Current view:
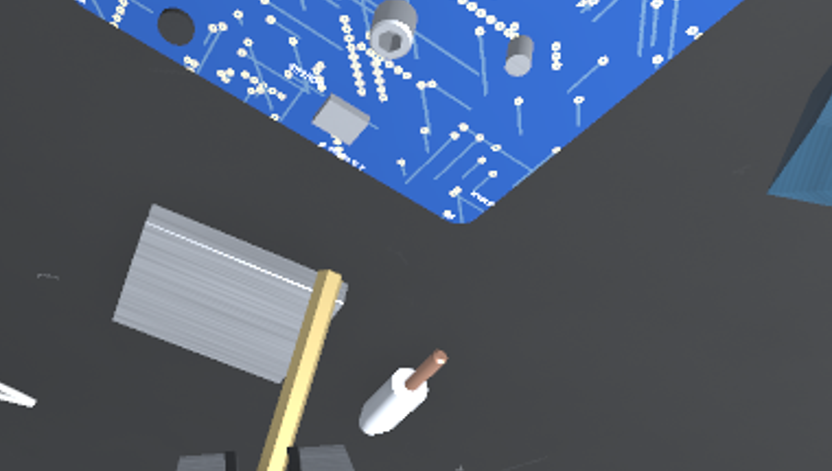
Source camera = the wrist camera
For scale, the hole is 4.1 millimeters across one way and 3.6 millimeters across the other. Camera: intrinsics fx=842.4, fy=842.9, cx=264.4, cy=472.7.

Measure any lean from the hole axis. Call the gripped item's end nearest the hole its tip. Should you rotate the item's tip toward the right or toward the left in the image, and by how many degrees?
Toward the left, 4°
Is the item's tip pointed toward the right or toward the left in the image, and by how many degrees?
Toward the right, 4°
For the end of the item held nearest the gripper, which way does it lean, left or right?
left
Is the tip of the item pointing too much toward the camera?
Yes
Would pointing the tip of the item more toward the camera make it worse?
Yes
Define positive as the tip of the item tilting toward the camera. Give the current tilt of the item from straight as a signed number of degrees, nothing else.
17
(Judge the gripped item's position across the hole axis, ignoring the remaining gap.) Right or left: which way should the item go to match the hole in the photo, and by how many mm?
Right, 0.8 mm
